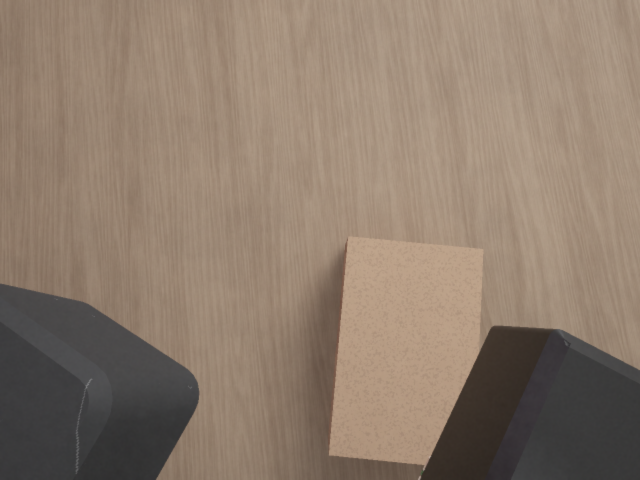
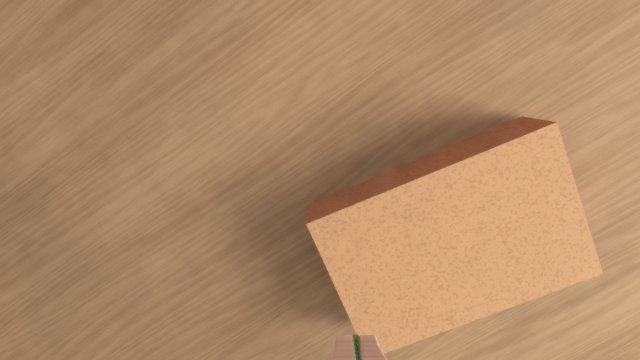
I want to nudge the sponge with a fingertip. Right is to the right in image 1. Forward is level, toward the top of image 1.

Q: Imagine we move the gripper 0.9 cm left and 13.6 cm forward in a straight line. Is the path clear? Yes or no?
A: Yes
